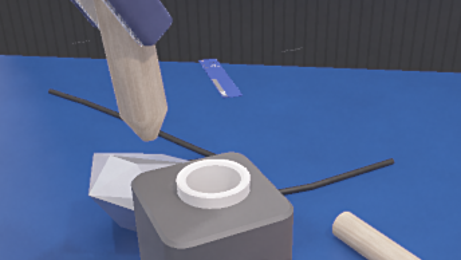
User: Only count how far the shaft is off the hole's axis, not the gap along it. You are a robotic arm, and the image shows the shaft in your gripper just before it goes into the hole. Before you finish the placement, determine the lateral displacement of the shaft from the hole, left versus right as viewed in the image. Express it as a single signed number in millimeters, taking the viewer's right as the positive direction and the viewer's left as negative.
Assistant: -18 mm
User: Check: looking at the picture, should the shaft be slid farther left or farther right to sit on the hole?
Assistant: Farther right
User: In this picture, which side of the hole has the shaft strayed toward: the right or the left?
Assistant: It has strayed toward the left.
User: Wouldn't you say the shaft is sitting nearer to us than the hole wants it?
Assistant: No
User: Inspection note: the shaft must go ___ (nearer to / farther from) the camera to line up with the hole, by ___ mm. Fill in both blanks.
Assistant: Nearer to, 25 mm
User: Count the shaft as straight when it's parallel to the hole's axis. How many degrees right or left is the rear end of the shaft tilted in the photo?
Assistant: 6° left.
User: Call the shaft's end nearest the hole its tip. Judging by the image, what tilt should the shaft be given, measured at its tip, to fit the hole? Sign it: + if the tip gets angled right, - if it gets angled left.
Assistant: -6°
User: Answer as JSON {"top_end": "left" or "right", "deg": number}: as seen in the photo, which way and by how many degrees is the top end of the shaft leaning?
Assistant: {"top_end": "left", "deg": 6}
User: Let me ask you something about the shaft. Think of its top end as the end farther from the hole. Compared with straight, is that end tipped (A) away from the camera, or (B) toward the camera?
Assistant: A
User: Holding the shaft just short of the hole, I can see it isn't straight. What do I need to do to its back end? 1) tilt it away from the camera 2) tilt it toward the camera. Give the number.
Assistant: 2
